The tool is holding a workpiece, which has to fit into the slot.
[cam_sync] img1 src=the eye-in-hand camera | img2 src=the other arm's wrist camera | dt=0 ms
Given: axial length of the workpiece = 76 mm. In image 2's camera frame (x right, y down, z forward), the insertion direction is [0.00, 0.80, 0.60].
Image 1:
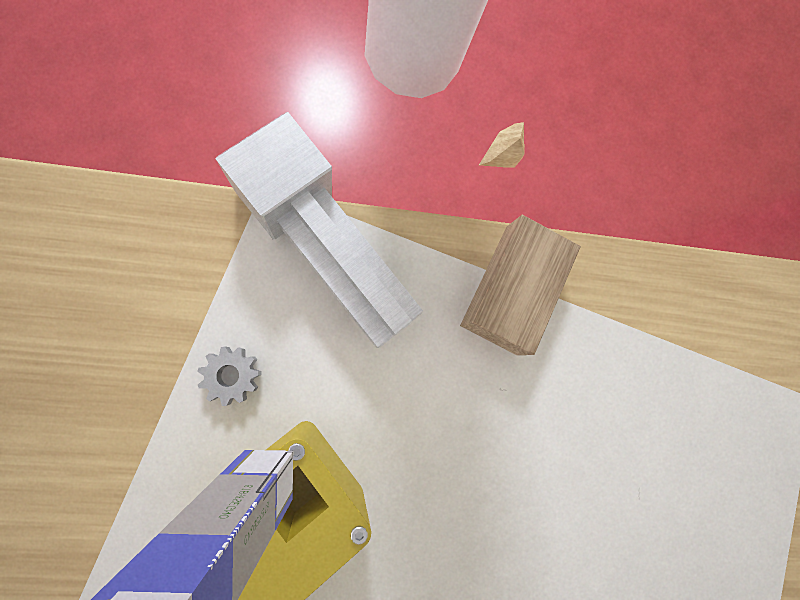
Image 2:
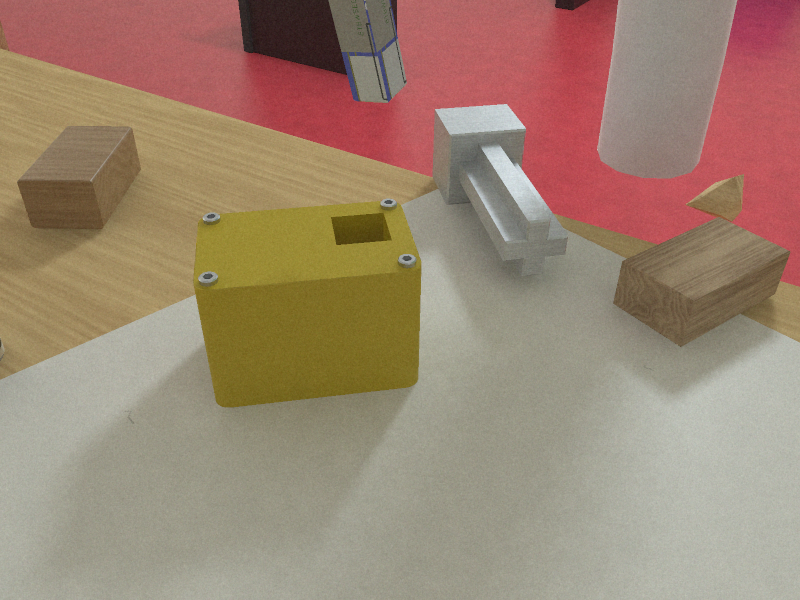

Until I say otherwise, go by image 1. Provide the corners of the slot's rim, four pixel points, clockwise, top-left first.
[254, 500], [298, 465], [329, 506], [286, 543]
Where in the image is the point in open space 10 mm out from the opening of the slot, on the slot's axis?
[289, 511]
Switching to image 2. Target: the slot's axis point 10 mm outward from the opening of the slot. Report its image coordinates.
[360, 205]
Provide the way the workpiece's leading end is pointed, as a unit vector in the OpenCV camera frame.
[0.20, 0.75, 0.63]
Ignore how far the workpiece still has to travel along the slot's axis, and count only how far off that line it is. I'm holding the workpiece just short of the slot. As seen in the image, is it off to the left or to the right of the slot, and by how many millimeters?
To the right, 8.7 mm
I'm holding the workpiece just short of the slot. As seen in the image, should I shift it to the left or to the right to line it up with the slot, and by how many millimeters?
To the left, 8.7 mm
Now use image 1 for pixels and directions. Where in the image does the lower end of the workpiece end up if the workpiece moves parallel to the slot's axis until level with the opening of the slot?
[286, 446]
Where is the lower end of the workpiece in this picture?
[269, 473]
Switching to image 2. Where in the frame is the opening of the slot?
[360, 228]
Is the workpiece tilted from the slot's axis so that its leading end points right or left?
Right
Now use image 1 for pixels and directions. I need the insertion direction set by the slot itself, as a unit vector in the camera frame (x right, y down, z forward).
[-0.14, 0.14, 0.98]
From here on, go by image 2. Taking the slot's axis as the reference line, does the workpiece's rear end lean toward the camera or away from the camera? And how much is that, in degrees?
3° toward
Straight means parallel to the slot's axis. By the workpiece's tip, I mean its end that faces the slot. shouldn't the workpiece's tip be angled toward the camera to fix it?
yes
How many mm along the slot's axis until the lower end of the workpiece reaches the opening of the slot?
46.2 mm
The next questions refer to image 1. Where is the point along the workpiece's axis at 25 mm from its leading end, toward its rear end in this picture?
[240, 512]
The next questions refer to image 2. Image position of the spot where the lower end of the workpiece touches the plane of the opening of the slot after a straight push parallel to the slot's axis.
[381, 201]
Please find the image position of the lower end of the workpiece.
[380, 93]
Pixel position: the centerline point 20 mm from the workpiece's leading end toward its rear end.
[369, 42]
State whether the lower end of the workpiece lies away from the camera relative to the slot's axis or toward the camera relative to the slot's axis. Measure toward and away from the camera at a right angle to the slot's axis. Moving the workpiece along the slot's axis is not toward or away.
Away
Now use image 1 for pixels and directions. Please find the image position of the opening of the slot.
[292, 503]
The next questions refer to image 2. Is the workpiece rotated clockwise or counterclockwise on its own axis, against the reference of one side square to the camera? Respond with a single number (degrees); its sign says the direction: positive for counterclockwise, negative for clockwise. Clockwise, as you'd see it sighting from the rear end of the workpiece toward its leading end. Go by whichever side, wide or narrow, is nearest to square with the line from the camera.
-35
